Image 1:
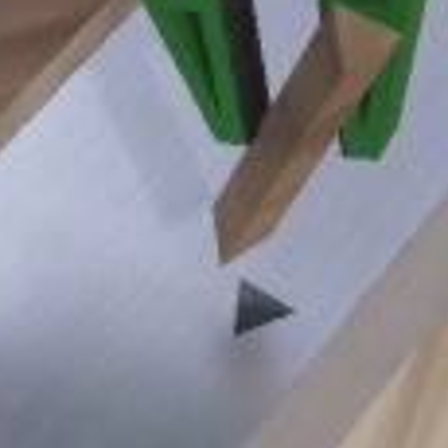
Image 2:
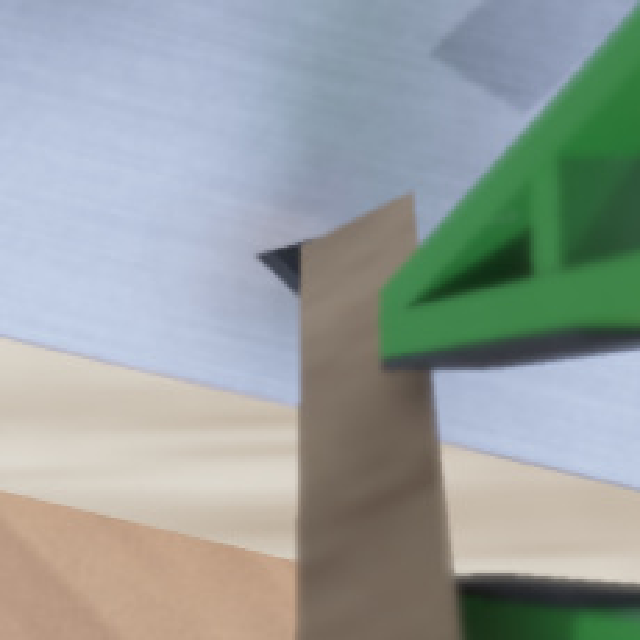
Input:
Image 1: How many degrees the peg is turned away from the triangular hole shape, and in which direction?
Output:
15° counterclockwise
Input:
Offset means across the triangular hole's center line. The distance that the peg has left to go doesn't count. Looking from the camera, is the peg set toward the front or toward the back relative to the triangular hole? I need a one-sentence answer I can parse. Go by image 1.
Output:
It is set toward the back.
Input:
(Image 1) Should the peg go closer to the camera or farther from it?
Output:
Closer
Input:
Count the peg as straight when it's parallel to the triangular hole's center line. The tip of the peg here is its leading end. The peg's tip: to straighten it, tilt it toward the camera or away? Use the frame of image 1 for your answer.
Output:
Toward, by 12°.
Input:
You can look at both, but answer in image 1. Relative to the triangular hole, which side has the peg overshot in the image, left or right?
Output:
Left
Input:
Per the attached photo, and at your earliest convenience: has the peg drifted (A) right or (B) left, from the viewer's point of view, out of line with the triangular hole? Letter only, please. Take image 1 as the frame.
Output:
B
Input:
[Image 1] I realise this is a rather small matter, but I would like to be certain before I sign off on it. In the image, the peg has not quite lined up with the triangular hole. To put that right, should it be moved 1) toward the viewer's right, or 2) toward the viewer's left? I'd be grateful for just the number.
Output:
1
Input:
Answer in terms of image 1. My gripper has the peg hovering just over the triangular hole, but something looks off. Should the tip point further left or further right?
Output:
Further right.
